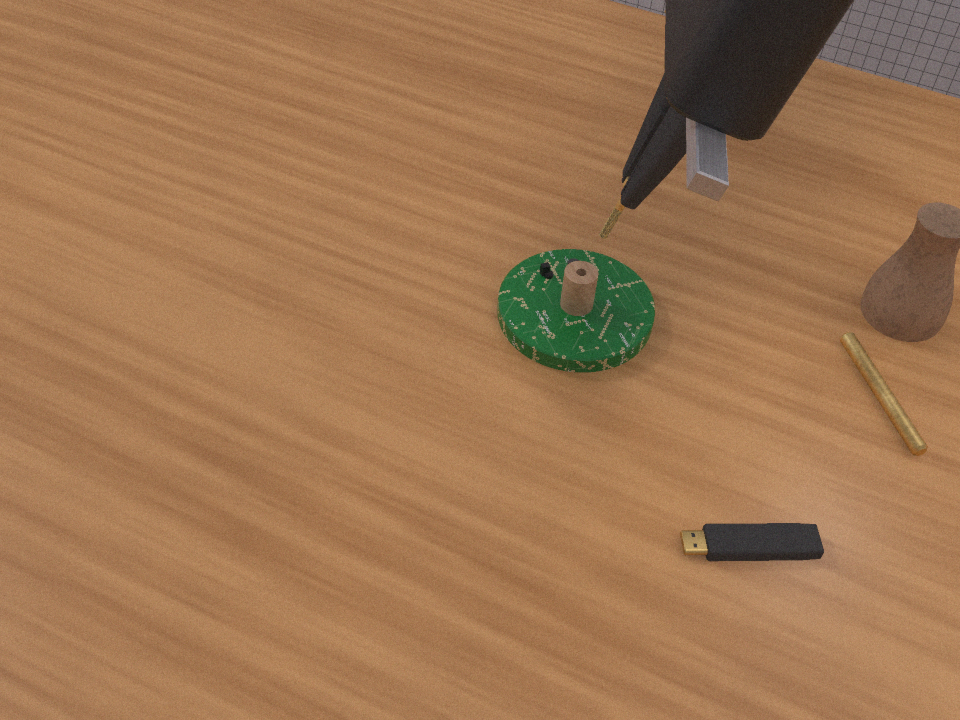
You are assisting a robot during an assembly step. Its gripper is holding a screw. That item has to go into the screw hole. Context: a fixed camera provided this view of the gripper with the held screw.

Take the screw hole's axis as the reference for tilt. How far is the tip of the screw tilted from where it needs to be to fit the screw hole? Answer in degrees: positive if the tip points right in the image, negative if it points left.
-17°

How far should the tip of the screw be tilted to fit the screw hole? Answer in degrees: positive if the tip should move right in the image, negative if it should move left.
+17°

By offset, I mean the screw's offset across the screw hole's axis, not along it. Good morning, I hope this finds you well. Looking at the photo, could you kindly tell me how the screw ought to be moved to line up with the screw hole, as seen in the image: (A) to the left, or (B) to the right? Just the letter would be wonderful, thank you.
A

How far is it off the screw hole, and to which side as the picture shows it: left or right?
5.2 mm to the right

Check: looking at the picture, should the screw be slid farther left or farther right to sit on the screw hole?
Farther left

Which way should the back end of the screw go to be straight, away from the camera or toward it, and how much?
Toward the camera, 5 degrees.
